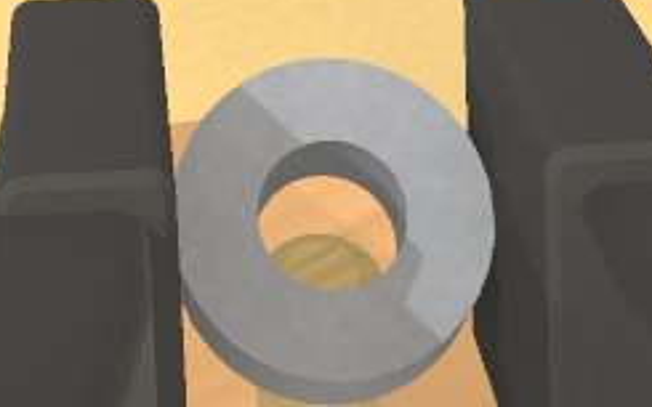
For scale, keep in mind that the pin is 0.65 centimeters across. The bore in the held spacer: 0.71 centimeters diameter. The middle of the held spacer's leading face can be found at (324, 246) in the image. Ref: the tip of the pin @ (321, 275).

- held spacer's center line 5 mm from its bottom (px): (330, 222)
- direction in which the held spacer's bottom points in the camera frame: [0.02, 0.47, 0.88]
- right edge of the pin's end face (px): (359, 277)
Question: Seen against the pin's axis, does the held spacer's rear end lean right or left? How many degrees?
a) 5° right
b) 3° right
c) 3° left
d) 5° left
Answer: b
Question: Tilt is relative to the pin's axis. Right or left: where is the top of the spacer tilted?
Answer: right
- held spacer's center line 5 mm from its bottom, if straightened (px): (326, 189)
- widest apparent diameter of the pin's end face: 77 px
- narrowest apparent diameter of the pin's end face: 67 px
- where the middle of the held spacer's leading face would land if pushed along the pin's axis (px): (323, 274)
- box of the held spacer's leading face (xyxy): [171, 97, 478, 405]
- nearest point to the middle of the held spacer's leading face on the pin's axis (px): (322, 247)
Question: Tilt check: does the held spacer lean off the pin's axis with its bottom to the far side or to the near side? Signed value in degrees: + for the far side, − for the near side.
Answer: 19
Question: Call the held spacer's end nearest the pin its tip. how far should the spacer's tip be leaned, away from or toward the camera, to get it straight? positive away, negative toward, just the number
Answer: -19°
